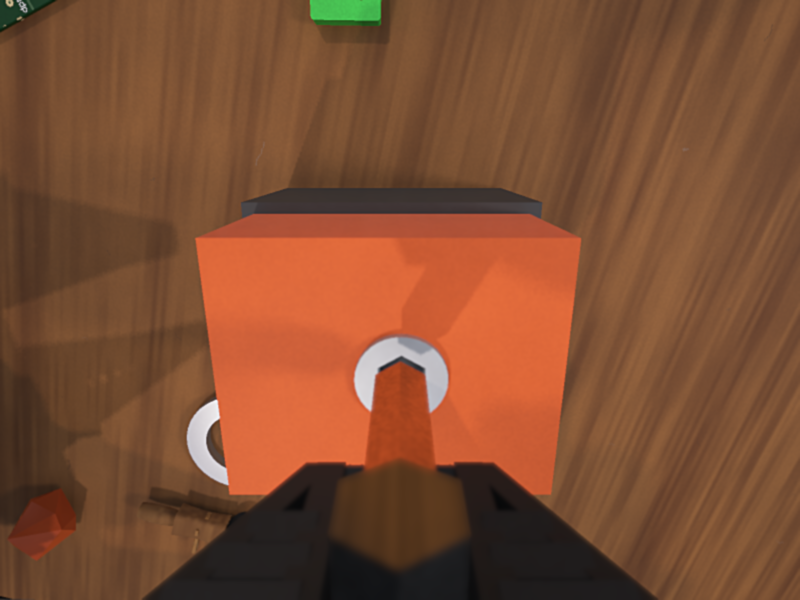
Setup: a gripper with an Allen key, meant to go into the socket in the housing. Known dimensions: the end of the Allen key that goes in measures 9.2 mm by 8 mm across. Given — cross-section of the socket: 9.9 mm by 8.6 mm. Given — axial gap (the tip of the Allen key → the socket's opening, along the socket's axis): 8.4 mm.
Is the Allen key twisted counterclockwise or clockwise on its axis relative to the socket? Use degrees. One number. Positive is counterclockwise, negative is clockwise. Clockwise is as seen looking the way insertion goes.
0

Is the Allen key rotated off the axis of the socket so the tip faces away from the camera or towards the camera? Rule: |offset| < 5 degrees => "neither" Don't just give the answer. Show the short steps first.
If it were straight, the Allen key would be seen about 28° from end-on
It's seen about 28° from end-on
Its rear end leans 28 - 28 = 0°
Answer: neither

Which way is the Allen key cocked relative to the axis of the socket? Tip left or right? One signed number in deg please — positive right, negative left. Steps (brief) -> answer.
Tip at x=400, y=386
30 mm back along its center line: x=400, y=531
If it were straight, that would be at x=400, y=530
The difference has a component of 0.7 px left
At about 10.1 px/mm, that's 0.7 / 10.1 = 0.1 mm
Its rear end leans asin(0.1 / 30) = 0° that way
Answer: 0

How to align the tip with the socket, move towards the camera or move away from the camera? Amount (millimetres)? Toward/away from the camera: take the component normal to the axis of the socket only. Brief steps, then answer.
Tip at x=400, y=386, socket at x=401, y=380
Gap along the axis ≈ 8.4 mm
Pushed straight in, it lands at x=400, y=363
Its miss has a component of 17.2 px towards the camera
Scale that way ≈ 5.07 px/mm
Offset = 17.2 / 5.07 = 3.4 mm
Answer: away, 3.4 mm

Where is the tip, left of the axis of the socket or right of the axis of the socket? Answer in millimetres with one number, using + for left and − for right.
0.2
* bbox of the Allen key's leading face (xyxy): [378, 365, 421, 406]
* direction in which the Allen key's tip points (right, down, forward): [0.00, -0.30, 0.95]
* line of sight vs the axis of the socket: 27 degrees
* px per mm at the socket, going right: 5.6
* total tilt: 0 degrees
